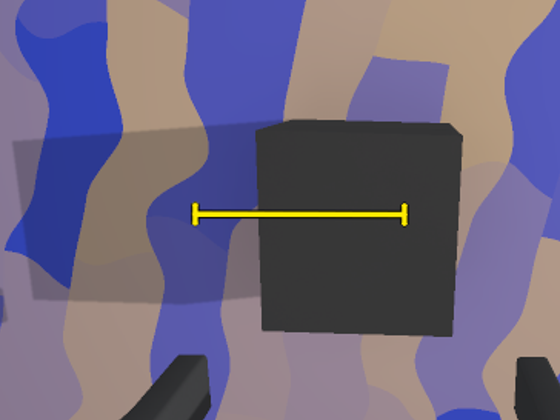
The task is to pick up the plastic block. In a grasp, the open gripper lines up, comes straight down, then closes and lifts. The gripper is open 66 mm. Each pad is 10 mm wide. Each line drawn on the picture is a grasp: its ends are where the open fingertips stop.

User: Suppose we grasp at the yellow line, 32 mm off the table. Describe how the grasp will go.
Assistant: A finger hits the plastic block on the way in.
